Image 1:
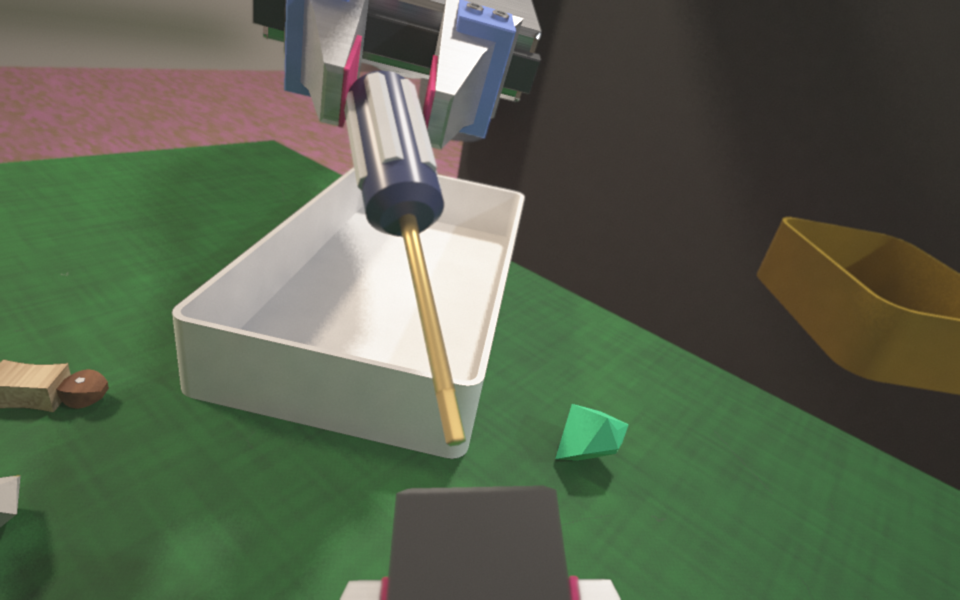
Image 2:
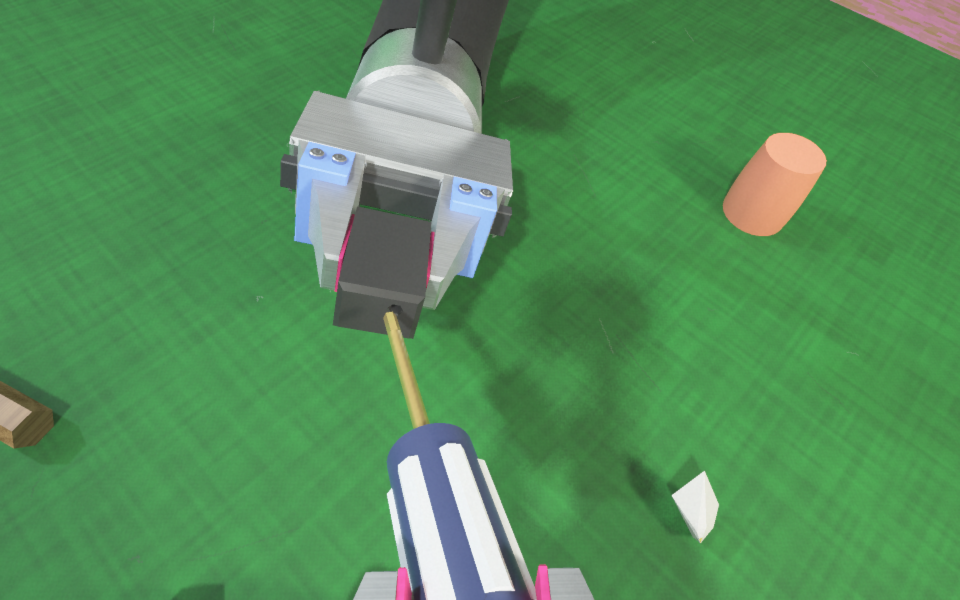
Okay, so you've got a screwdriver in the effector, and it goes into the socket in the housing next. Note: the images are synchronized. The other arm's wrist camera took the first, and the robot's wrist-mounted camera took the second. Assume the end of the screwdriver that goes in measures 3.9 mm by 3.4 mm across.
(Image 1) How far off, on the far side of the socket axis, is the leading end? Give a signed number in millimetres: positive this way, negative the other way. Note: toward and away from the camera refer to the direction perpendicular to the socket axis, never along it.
-5.4
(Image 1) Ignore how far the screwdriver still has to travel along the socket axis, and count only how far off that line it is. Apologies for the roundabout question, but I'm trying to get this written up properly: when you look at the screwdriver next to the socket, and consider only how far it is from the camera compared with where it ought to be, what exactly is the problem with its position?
It's too close to the camera
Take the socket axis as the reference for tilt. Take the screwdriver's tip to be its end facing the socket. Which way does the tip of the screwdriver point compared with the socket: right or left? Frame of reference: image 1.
Right
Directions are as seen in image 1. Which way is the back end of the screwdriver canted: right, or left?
It's canted left.
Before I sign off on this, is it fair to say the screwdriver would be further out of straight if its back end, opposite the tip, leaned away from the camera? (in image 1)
No
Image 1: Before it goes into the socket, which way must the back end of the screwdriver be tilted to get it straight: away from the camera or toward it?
The back end must be tilted 16° away from the camera.
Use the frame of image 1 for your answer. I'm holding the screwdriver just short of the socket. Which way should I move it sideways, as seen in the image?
Left.
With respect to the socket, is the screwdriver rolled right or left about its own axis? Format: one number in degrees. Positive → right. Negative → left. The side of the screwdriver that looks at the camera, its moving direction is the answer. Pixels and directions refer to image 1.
15
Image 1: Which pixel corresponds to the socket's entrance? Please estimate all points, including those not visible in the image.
(447, 500)
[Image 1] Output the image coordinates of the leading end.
(456, 443)
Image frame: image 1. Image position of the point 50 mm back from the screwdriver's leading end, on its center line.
(410, 232)
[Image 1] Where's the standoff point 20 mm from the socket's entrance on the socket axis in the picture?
(449, 408)
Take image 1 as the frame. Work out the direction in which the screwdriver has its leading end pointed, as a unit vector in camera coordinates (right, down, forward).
[0.23, 0.83, -0.51]
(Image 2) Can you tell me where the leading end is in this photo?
(389, 316)
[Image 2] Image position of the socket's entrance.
(395, 310)
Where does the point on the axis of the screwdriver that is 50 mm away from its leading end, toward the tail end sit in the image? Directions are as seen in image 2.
(423, 433)
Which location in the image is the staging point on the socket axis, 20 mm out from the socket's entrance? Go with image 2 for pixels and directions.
(388, 359)
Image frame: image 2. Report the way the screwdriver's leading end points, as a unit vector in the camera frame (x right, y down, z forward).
[-0.29, -0.50, 0.82]
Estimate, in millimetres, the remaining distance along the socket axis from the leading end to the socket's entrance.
8.3 mm
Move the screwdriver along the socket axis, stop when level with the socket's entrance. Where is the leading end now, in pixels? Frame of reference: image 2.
(392, 297)
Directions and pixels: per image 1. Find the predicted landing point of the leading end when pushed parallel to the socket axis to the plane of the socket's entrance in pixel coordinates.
(456, 484)
